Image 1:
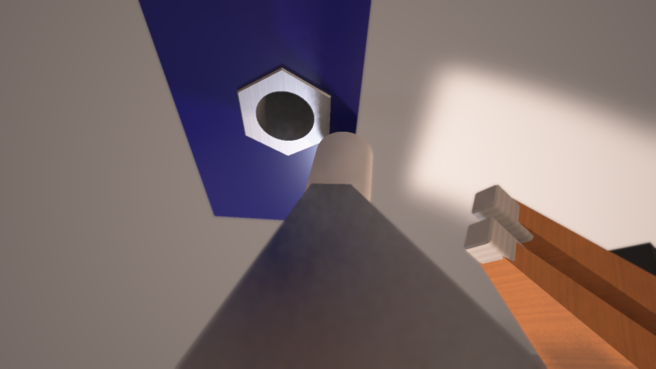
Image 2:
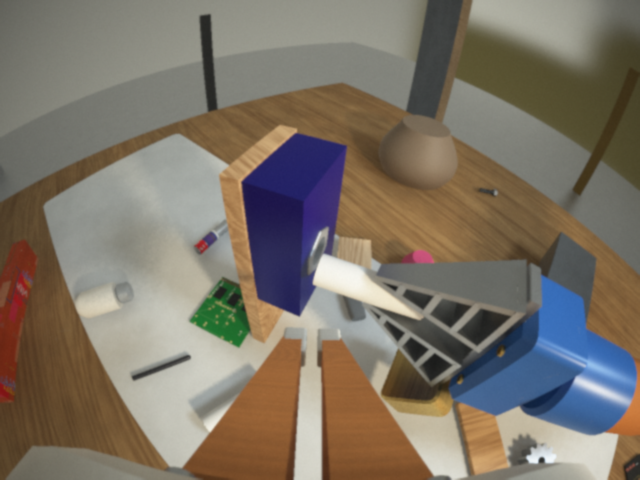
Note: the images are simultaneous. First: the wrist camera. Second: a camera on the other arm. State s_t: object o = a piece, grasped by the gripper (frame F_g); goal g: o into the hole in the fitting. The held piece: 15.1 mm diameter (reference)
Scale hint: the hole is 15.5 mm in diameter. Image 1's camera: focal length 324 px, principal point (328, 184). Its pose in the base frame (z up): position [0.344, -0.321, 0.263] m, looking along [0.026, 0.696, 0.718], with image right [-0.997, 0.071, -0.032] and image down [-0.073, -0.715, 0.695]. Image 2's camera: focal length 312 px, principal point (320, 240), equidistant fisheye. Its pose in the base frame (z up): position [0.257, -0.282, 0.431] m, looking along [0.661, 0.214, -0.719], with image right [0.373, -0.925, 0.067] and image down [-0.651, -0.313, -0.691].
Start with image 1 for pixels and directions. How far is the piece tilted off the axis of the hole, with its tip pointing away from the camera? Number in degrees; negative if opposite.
+3.5
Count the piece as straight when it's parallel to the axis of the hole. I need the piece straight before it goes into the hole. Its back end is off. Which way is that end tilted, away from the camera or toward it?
Toward the camera.
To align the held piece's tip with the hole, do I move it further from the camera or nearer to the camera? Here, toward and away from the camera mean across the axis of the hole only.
Nearer
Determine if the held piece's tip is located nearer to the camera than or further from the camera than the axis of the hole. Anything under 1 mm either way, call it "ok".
Further
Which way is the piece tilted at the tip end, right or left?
Right
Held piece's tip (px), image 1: (344, 156)
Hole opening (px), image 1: (285, 117)
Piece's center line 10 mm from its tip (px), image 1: (340, 180)
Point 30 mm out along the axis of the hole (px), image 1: (263, 203)
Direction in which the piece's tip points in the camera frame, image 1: [0.13, -0.66, 0.74]
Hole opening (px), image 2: (319, 250)
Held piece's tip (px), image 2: (318, 269)
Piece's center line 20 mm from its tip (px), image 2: (360, 283)
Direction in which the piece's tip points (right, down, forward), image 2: [-0.94, -0.32, 0.12]
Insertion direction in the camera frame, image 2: [-0.92, -0.33, 0.23]
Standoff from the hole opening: 6.2 mm
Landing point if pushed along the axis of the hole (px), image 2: (306, 264)
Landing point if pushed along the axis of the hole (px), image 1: (344, 141)
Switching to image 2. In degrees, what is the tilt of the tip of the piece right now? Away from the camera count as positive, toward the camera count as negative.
-6.2°
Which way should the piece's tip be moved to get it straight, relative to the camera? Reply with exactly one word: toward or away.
away
